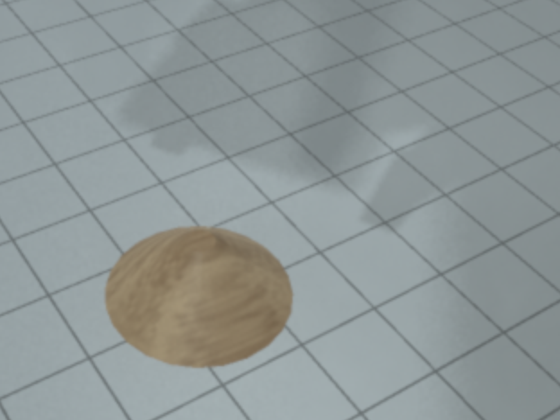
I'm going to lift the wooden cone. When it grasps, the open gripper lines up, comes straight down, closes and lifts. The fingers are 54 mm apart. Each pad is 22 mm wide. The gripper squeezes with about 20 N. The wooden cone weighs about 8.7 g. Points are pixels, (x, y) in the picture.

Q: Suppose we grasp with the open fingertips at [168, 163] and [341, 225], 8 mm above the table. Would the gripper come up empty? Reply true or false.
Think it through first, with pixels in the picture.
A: Way in: clear.
Between the pads: nothing. They close 6 mm short of it.
Answer: true
